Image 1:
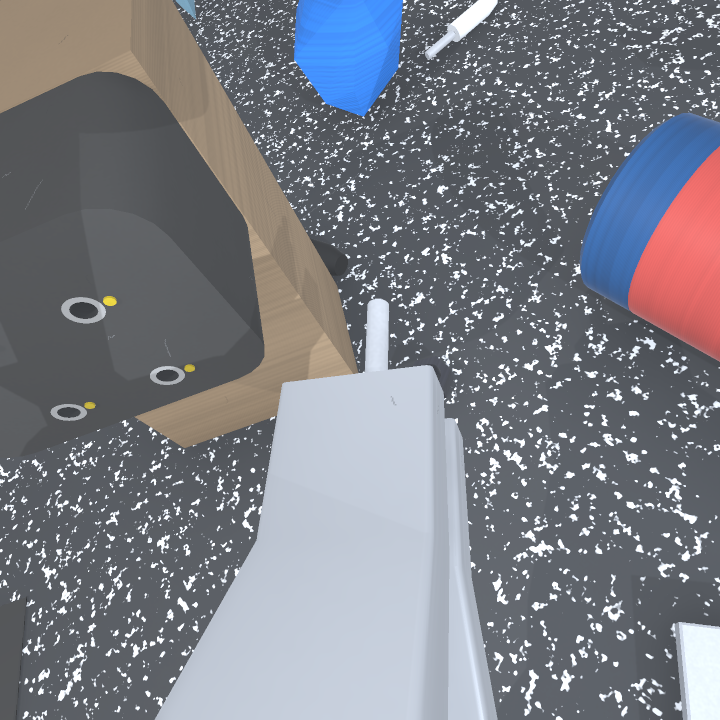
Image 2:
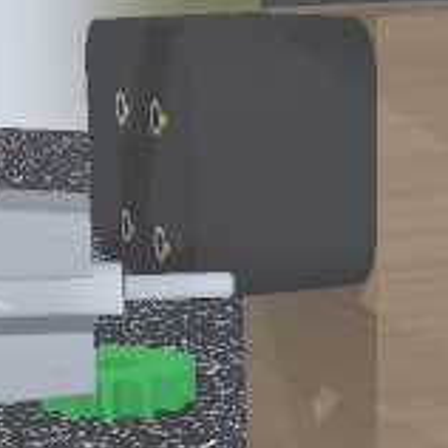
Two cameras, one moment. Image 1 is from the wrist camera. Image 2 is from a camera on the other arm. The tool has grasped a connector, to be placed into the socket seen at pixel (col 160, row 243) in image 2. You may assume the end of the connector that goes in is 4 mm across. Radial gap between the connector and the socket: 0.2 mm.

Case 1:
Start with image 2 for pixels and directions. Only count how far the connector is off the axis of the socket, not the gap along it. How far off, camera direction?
44.0 mm too close to the camera.
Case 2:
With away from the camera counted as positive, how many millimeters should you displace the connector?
44.0 mm
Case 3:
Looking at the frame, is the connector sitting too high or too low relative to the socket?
Too low
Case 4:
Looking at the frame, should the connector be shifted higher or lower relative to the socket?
Higher
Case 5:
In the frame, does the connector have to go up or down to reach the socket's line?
It has to go up in the frame.
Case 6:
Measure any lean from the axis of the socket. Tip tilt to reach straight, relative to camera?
14° away from the camera.
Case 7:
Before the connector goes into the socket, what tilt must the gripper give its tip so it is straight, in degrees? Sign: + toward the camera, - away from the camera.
-14°
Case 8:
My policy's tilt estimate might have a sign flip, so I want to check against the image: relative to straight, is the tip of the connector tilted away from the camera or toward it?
The tip is tilted toward the camera.
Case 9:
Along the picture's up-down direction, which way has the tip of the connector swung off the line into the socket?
Downward
